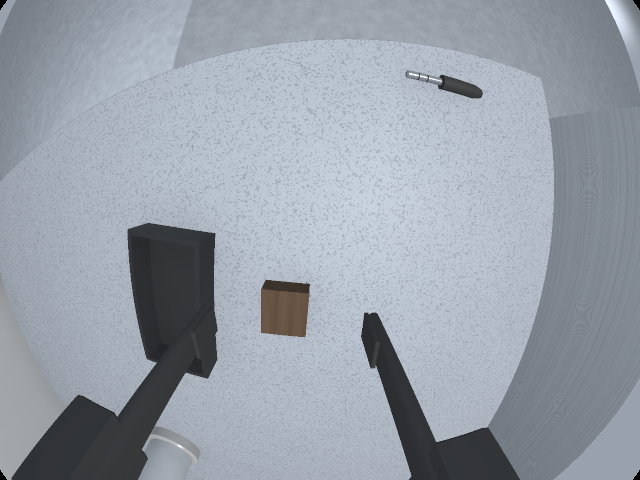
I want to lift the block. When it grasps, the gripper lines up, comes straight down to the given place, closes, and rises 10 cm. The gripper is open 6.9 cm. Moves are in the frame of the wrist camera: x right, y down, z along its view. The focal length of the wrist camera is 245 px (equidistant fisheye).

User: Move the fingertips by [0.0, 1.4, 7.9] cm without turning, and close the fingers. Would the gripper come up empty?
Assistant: No.
